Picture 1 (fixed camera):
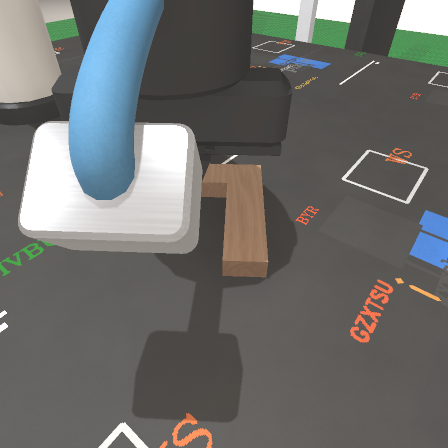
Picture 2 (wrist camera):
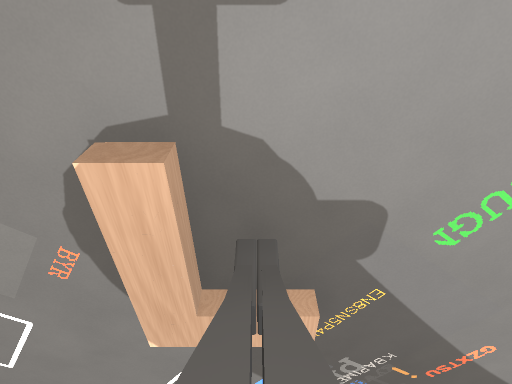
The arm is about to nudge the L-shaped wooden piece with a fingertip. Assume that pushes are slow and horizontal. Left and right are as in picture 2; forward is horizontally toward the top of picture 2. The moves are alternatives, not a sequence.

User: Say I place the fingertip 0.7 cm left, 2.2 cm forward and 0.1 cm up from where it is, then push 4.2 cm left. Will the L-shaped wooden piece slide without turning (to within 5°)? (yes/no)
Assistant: no

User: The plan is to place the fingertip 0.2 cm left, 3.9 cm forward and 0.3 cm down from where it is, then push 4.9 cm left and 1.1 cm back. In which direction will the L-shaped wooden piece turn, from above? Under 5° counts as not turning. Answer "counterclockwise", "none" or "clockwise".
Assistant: counterclockwise

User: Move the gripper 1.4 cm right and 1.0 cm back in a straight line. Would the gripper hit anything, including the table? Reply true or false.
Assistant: false

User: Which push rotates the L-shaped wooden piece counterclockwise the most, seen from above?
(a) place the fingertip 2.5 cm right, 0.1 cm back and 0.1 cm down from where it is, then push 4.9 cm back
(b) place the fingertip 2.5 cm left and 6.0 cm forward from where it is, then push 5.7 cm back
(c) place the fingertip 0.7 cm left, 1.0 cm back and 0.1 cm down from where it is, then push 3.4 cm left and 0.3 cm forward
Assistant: (c)

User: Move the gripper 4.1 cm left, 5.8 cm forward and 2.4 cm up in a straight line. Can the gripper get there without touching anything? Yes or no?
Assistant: Yes

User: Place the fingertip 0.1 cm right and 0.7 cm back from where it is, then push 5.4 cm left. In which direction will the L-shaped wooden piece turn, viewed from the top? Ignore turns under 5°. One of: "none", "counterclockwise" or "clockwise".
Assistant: counterclockwise

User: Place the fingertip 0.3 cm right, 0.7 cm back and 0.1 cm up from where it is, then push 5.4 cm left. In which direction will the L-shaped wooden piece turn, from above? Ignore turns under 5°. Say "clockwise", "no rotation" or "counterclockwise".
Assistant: counterclockwise

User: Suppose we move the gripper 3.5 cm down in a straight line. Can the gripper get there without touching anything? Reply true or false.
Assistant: false

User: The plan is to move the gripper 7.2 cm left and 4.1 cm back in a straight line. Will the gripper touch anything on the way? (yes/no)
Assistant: yes

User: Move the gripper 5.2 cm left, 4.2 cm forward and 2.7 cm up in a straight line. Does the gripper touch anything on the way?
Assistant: No.
